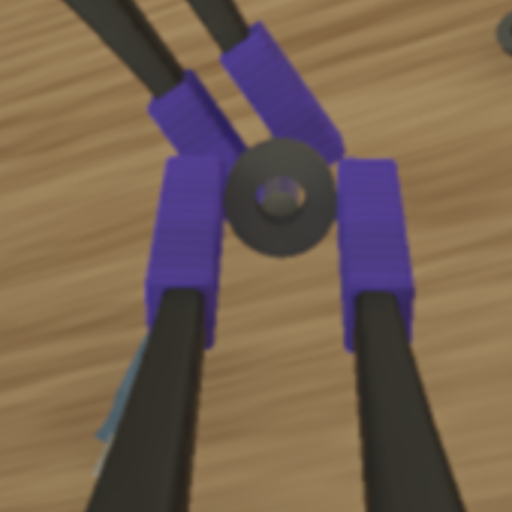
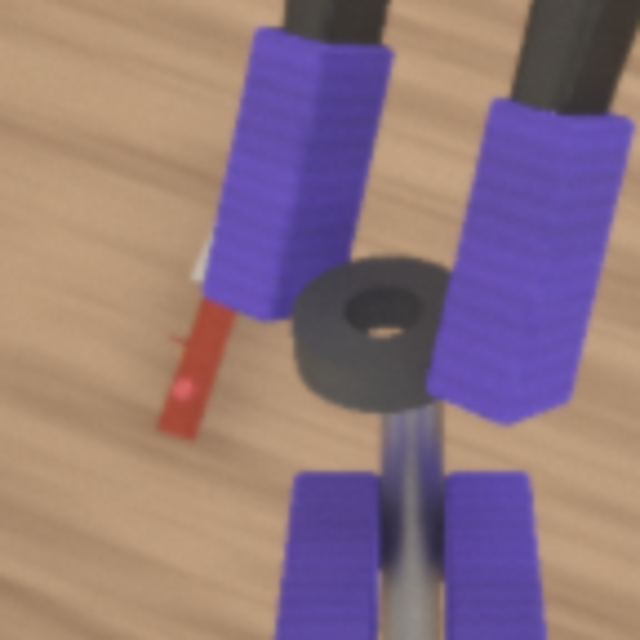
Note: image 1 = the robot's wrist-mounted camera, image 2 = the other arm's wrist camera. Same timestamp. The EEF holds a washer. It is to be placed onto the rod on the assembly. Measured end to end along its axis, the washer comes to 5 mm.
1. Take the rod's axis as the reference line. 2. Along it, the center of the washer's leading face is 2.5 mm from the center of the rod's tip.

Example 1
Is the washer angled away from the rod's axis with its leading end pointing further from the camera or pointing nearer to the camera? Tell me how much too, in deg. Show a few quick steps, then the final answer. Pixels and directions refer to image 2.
If it were straight, the washer would be seen about 53° from end-on
It's seen about 51° from end-on
Its tail end leans 53 - 51 = 2° nearer to the camera, so its leading end points further from the camera
So: 2° further
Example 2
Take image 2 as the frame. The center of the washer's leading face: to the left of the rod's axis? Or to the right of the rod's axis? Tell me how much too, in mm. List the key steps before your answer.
Leading end at (386, 353), rod at (411, 354)
Gap along the axis ≈ 2.5 mm
Pushed straight on, it lands at (386, 373)
Its miss has a component of 24.5 px to the left
Scale that way ≈ 9.75 px/mm
Offset = 24.5 / 9.75 = 2.5 mm
So: 2.5 mm left
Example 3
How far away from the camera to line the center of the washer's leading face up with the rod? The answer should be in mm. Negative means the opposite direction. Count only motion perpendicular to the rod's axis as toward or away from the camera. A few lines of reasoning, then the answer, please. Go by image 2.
Image 2: leading end at (386, 353), rod at (411, 354)
Image 1: leading end at (280, 192), rod at (280, 211)
Let g be the gap along the axis, d the offset away from image 2's camera, and s the offset to the right in image 2
s ≈ -2.5 mm
In image 2 it looks 0.1 mm out along the axis: 0.8 g + 0.6 d + 0.01 s = 0.1
In image 1 it looks -0.1 mm across the axis (right is positive): 0.63 d - 0.78 s = -0.1
Solving: g = 2.6 mm, d = -3.3 mm
So: 3.3
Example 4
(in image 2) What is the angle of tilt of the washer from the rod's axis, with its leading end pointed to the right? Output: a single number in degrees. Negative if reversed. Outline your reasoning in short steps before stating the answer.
Leading end at (386, 353)
10 mm back along its center line: (381, 272)
If it were straight, that would be at (385, 270)
The difference has a component of 4.0 px to the left
At about 10.2 px/mm, that's 4.0 / 10.2 = 0.4 mm
Its tail end leans asin(0.4 / 10) = 2° that way, so its leading end points to the right
So: 2
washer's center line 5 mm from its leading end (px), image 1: (280, 200)
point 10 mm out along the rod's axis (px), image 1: (278, 231)
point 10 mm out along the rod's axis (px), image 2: (411, 273)
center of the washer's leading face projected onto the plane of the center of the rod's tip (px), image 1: (281, 188)
